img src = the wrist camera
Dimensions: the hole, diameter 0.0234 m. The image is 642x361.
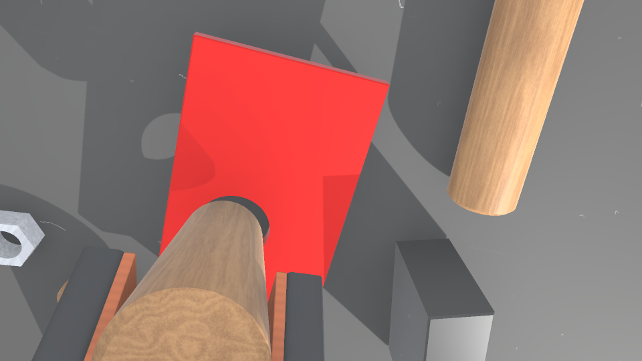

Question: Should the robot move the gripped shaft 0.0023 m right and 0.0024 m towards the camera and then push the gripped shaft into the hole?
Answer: Not yet. That move goes the wrong way. Tilt the gripped shaft's rear end 19° away from the camera, pivoting on its tip. Move the gripped shaft 0.0023 m right and 0.0024 m away from the camera. Then push it straight in.

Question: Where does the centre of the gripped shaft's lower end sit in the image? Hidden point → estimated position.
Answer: (223, 238)

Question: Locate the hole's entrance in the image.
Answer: (232, 228)

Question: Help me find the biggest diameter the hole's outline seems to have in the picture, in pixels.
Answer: 75 px

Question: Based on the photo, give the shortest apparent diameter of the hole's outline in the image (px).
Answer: 64 px

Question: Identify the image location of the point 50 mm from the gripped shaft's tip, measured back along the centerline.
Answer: (205, 298)

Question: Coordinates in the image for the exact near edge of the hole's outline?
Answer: (238, 196)

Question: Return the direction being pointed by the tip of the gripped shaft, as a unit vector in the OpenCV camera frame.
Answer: [-0.14, -0.10, 0.98]

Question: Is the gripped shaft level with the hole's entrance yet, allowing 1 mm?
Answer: no

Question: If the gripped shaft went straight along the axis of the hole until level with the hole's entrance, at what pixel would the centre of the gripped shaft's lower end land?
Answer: (226, 221)
